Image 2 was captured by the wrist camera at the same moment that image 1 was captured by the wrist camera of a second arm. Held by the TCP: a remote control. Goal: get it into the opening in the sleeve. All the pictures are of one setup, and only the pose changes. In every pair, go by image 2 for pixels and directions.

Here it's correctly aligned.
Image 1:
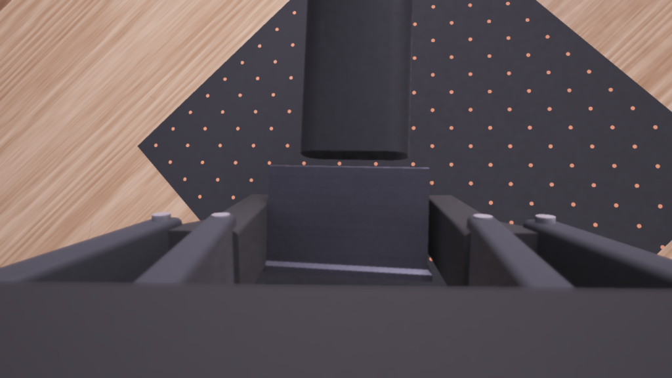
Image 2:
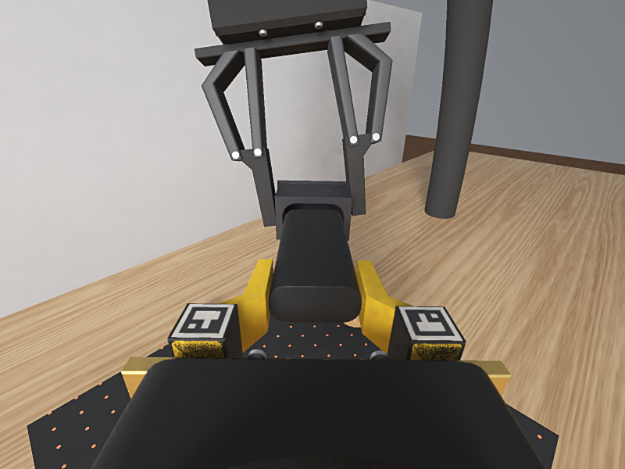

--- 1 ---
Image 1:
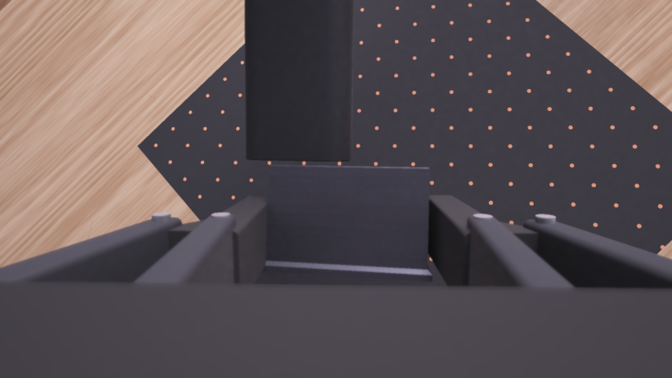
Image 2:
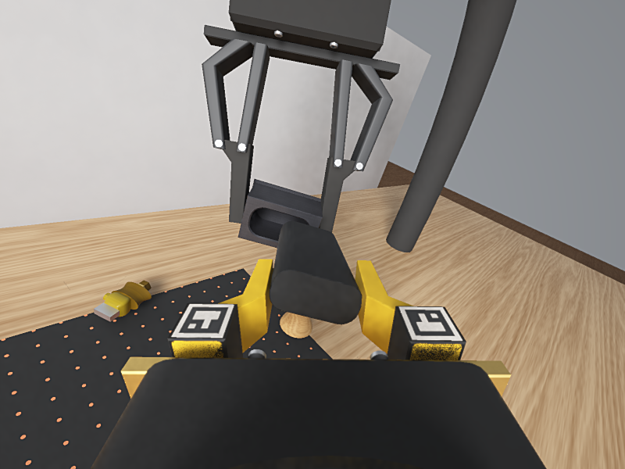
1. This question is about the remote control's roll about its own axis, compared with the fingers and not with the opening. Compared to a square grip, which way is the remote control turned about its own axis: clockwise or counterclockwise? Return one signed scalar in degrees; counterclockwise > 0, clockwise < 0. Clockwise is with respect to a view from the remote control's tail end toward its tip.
-16
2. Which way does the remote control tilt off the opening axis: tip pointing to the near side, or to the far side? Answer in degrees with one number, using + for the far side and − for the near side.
10
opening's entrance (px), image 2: (279, 227)
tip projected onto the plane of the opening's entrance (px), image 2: (307, 236)

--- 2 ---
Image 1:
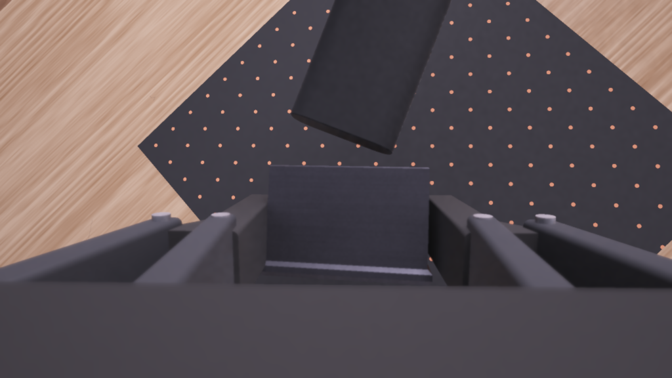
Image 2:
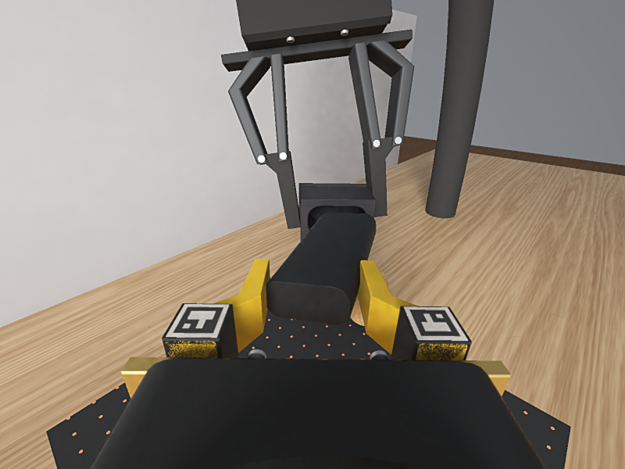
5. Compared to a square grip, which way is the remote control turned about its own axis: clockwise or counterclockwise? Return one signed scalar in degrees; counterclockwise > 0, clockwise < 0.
7
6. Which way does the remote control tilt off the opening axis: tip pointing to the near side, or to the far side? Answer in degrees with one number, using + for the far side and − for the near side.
7
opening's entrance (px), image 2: (337, 221)
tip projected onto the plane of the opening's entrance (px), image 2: (344, 218)

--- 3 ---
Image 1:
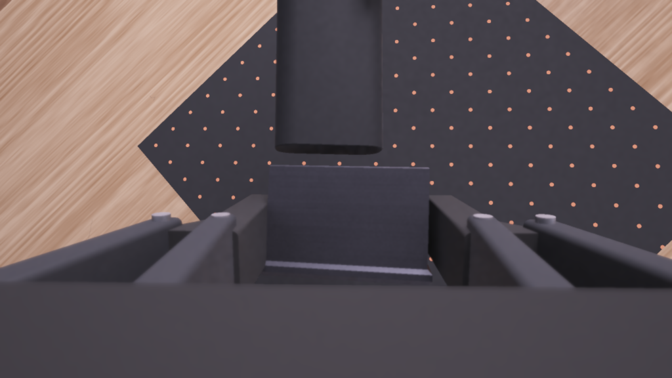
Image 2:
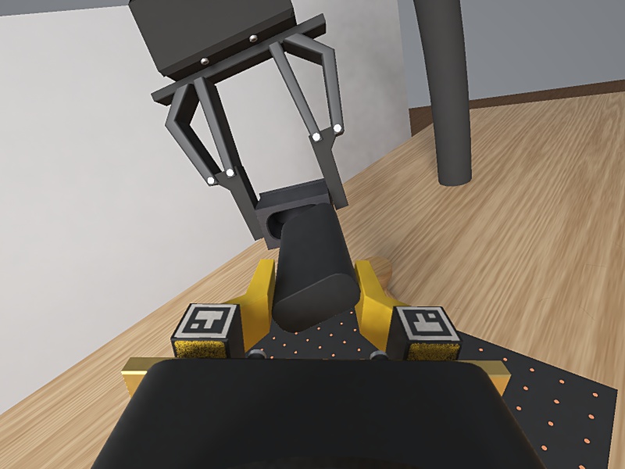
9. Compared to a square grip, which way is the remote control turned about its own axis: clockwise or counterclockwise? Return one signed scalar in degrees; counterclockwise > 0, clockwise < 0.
31
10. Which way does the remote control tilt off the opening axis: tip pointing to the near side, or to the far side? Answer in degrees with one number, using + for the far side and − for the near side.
1
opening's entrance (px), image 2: (296, 223)
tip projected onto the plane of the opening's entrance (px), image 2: (309, 219)

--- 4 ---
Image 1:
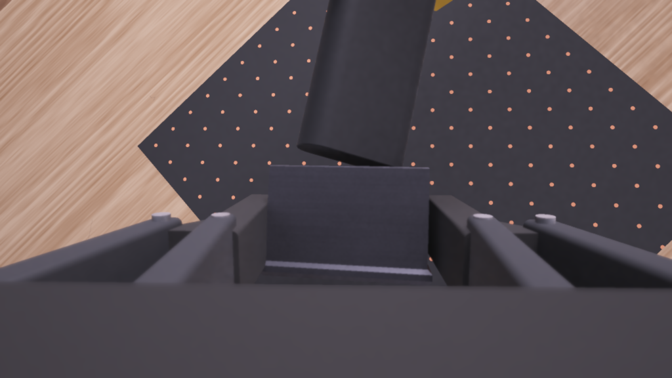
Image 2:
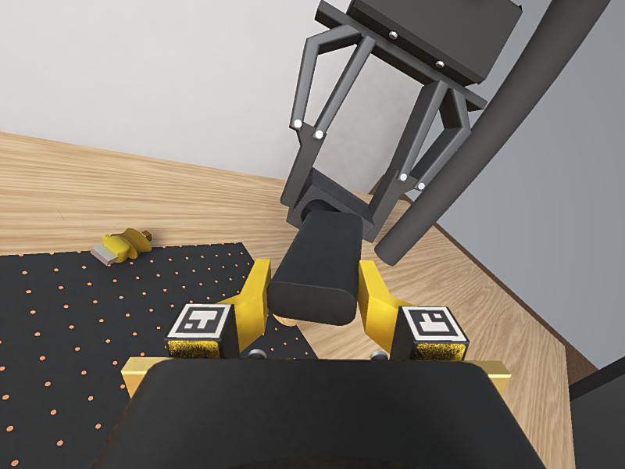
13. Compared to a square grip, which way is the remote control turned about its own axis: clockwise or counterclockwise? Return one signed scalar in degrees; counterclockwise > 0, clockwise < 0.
0
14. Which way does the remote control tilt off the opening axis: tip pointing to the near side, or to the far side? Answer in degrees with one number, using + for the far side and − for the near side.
4
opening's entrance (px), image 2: (330, 223)
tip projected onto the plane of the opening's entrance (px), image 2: (333, 222)

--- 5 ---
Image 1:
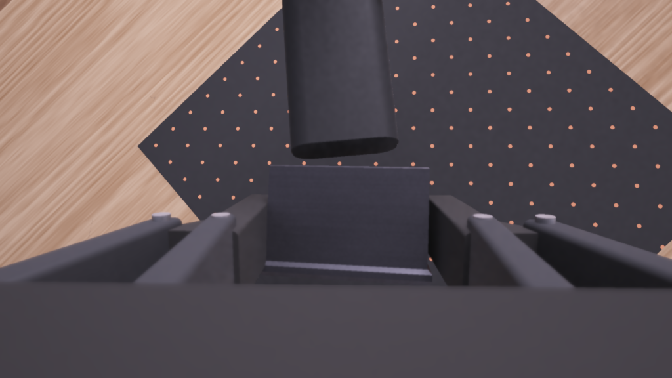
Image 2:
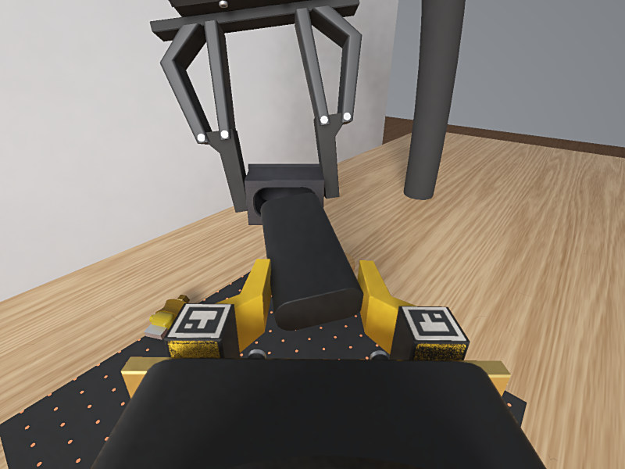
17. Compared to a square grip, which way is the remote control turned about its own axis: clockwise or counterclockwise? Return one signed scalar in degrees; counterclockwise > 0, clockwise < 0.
7
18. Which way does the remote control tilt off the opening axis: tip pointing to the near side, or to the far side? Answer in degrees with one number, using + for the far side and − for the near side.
-6
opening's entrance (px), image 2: (285, 203)
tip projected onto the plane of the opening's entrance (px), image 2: (290, 203)
